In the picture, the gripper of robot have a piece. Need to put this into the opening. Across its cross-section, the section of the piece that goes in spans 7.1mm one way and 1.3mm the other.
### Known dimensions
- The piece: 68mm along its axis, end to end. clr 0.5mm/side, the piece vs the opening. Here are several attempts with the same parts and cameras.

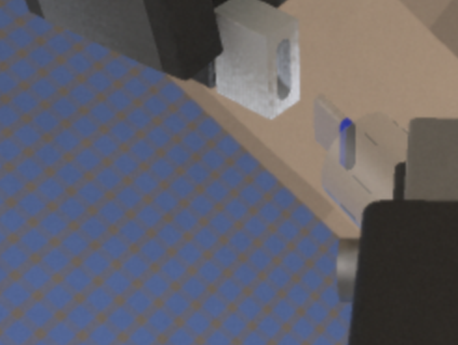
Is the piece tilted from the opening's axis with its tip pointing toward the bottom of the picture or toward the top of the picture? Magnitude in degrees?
up, 14 degrees
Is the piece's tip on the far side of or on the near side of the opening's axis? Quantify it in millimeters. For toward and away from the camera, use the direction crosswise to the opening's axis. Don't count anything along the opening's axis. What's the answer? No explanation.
near side, 3.1 mm
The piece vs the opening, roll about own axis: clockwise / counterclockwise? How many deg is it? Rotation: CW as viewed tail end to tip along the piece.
counterclockwise, 7 degrees
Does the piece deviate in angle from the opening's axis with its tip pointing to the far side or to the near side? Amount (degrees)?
far side, 4 degrees
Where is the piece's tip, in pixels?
(318,116)
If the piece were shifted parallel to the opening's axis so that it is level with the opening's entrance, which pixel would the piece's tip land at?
(259,86)
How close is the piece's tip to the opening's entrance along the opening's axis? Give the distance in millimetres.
8.4 mm

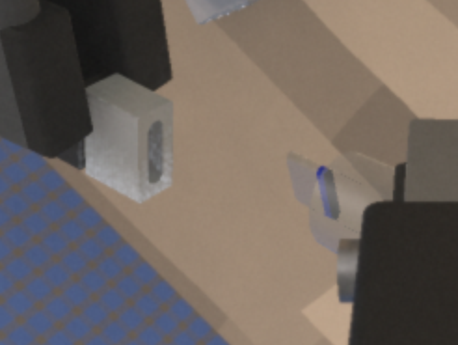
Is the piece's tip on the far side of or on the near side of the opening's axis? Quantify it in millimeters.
far side, 4.9 mm
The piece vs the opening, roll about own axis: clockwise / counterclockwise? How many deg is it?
counterclockwise, 14 degrees
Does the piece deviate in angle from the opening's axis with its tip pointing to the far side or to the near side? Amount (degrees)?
far side, 8 degrees
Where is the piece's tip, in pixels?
(294,175)
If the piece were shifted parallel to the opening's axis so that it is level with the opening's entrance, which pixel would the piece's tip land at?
(197,126)
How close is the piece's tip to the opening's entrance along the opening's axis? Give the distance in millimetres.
13.9 mm
